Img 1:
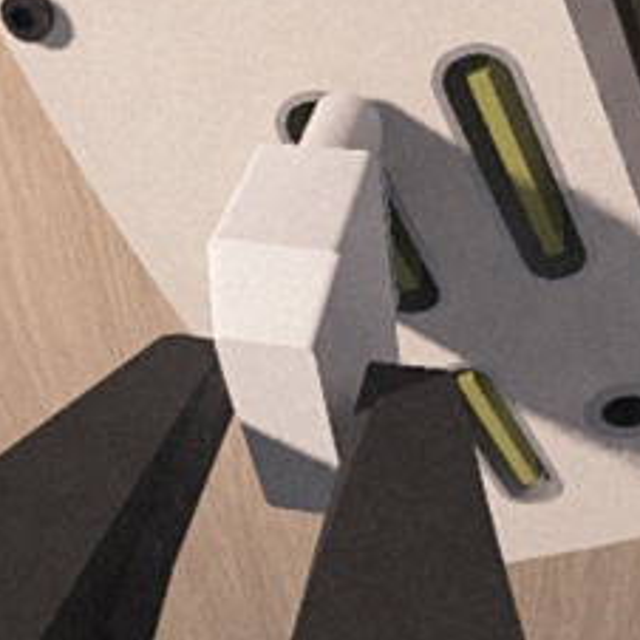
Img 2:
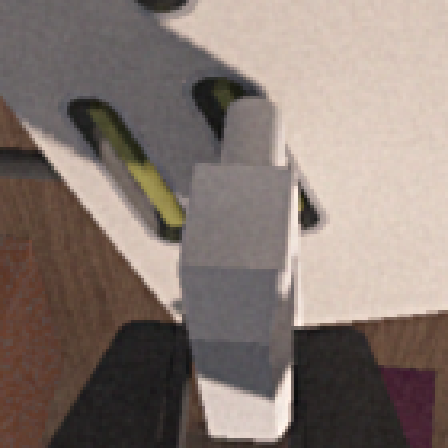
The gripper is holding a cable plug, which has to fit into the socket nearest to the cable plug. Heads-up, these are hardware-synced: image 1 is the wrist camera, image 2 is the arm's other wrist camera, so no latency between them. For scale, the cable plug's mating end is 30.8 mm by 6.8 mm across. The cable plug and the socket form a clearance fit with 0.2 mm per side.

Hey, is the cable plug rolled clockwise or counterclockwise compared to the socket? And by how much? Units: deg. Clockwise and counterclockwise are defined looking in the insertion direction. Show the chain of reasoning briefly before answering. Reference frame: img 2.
Across its leading end, its midline runs from (233, 177) to (286, 179)
Matched to the socket, that would run from (235, 182) to (285, 173)
So it's rolled about 20° clockwise
Answer: 20° clockwise
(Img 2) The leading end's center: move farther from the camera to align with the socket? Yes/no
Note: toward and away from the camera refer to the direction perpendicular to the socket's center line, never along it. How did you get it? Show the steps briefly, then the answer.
Img 2: leading end at (260, 178), socket at (258, 159)
Img 1: leading end at (359, 212), socket at (365, 215)
Let g be the gap along the axis, d the offset away from img 2's camera, and s the offset to the right in img 2
s ≈ 0.7 mm
In img 2 it looks 2.3 mm out along the axis: 0.78 g + 0.63 d = 2.3
In img 1 it looks -0.2 mm out along the axis: 0.64 g - 0.76 d + 0.07 s = -0.2
Solving: g = 1.6 mm, d = 1.7 mm
Answer: No
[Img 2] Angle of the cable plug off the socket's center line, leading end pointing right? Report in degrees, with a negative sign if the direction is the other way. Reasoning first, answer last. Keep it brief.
Leading end at (260, 178)
30 mm back along its center line: (238, 385)
If it were straight, that would be at (221, 384)
The difference has a component of 17.1 px right
At about 9.15 px/mm, that's 17.1 / 9.15 = 1.9 mm
Its tail end leans asin(1.9 / 30) = 4° that way, so its leading end points left
Answer: -4
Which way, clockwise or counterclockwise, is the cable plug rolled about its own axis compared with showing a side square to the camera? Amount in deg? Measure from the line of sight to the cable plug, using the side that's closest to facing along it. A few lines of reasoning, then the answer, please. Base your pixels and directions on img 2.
Across its leading end, its midline runs from (233, 177) to (286, 179)
Square to the camera, that would run from (233, 175) to (286, 181)
So it's rolled about 7° counterclockwise
Answer: 7° counterclockwise
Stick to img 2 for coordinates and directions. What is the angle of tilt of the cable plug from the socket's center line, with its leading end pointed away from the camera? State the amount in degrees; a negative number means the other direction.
1
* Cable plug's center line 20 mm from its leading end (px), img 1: (315, 344)
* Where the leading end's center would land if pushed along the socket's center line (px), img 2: (262, 168)
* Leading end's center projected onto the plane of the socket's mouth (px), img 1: (361, 203)
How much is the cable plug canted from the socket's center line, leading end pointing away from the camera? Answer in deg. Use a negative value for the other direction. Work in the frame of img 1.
-1
